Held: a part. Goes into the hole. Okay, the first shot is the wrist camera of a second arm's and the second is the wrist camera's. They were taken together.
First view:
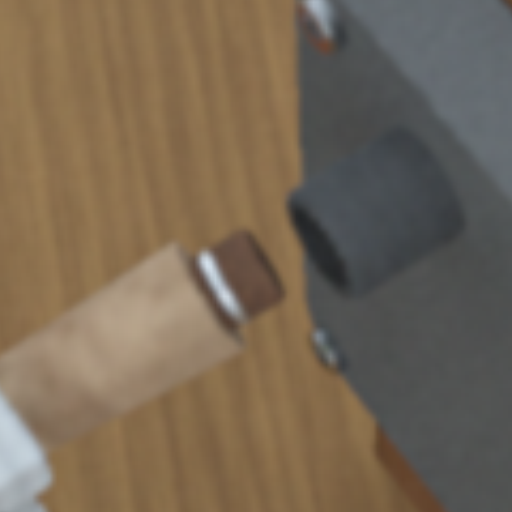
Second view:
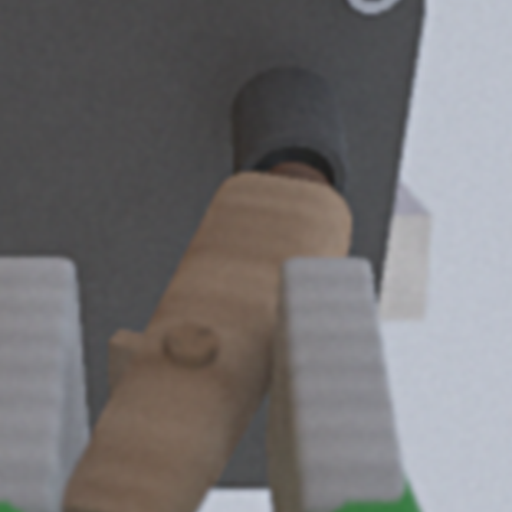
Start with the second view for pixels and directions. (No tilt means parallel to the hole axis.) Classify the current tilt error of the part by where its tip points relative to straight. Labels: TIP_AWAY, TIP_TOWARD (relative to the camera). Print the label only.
TIP_AWAY
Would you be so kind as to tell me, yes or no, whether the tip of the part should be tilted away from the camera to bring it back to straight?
No
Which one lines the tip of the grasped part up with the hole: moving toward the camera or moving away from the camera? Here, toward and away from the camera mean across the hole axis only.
Away
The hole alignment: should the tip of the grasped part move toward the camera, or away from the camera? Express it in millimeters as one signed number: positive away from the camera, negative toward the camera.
1.5
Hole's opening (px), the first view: (319, 248)
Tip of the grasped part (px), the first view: (266, 262)
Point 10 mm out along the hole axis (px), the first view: (220, 310)
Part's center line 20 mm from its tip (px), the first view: (62, 383)
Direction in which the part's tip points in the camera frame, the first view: [0.86, -0.50, -0.10]
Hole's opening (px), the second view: (292, 181)
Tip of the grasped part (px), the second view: (295, 197)
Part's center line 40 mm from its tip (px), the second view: (147, 468)
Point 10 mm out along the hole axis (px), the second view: (299, 250)
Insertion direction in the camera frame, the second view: [0.00, -0.73, 0.69]
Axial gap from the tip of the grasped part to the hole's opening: 4.4 mm
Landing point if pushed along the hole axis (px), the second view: (292, 168)
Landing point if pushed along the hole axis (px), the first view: (309, 235)
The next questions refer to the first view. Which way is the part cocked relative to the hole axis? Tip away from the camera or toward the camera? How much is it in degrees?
Toward, 20.6°
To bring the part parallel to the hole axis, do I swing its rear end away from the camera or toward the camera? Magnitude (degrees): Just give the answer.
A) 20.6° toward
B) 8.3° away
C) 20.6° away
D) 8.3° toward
A
